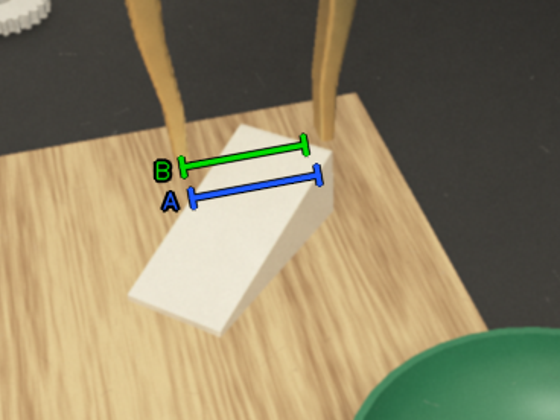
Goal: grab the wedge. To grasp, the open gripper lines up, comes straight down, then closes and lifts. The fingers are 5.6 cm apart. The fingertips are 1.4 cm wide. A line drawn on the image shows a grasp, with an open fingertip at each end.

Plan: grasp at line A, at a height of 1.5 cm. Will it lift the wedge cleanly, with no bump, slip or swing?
No
